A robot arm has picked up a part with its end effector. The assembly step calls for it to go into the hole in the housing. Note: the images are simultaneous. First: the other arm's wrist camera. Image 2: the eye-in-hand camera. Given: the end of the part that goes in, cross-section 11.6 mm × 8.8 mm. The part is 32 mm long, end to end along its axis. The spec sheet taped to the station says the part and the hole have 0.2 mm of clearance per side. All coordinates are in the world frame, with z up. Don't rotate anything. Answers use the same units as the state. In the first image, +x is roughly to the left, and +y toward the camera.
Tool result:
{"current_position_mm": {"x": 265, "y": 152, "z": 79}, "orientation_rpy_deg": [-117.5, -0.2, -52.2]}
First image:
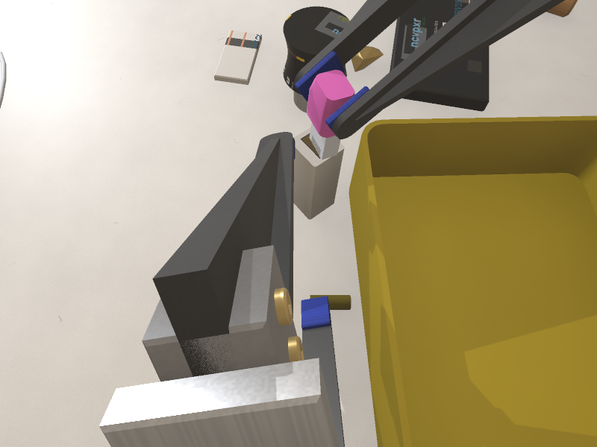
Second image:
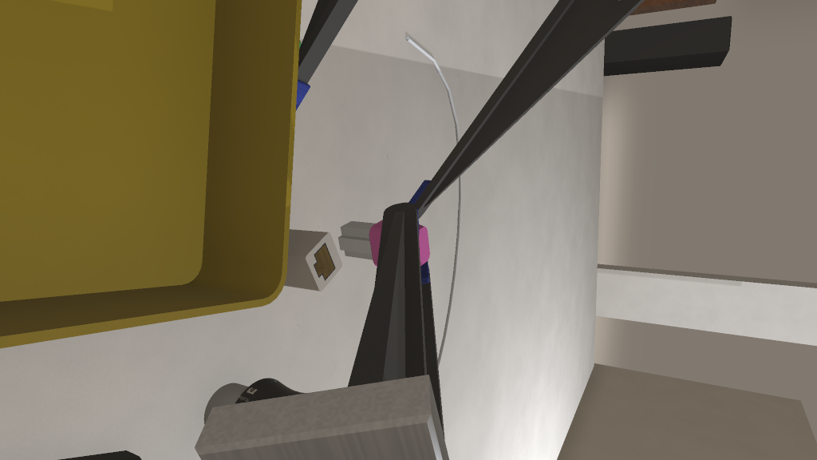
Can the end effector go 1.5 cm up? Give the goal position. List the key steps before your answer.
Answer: Now at {"x": 265, "y": 152, "z": 79}
Move by {"x": 0, "y": 0, "z": 15}
x: 265 + 0 = 265
y: 152 + 0 = 152
z: 79 + 15 = 94
=> {"x": 265, "y": 152, "z": 94}

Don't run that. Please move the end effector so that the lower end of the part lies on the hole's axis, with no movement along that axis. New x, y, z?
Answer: {"x": 267, "y": 142, "z": 79}

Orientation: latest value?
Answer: [-117.5, -0.2, -52.2]
